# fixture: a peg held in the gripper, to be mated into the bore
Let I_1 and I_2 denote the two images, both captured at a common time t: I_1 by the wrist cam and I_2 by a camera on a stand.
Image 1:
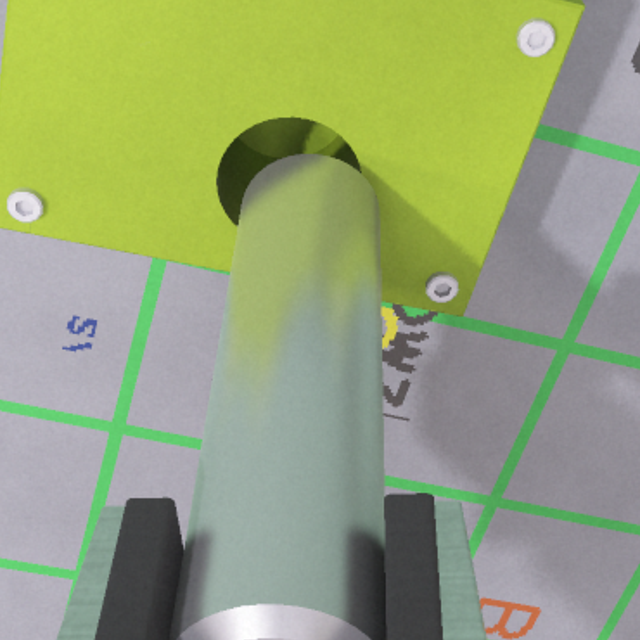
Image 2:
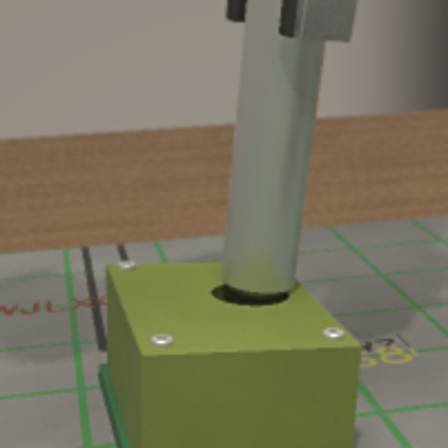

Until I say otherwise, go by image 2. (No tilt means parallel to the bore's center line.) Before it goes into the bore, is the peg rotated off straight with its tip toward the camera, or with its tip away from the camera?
It's rotated with its tip away from the camera.
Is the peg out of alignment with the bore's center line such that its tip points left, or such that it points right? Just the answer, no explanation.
Left
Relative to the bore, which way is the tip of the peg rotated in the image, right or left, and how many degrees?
Left, 3 degrees
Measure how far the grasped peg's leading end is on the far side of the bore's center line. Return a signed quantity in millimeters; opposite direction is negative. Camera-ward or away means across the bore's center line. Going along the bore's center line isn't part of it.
4.6
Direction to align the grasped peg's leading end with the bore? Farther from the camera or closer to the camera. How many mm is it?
4.6 mm closer
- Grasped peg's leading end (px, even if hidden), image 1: (311, 208)
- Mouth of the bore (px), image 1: (289, 184)
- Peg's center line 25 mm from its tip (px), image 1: (303, 307)
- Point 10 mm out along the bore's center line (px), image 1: (290, 218)
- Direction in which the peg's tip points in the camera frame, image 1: [0.01, -0.61, 0.79]
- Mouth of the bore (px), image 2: (250, 293)
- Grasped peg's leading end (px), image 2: (256, 286)
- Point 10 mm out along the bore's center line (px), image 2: (251, 258)
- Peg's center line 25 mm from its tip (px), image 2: (266, 198)
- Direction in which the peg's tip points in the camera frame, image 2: [-0.11, 0.89, 0.44]
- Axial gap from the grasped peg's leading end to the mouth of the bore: 0.8 mm
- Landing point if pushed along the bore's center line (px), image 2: (256, 289)
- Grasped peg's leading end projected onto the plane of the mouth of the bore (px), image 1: (311, 205)
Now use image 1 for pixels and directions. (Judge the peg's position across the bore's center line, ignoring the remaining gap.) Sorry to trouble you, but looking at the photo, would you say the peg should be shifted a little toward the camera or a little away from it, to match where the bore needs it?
toward
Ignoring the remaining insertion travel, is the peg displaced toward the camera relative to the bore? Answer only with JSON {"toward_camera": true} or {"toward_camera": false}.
{"toward_camera": false}
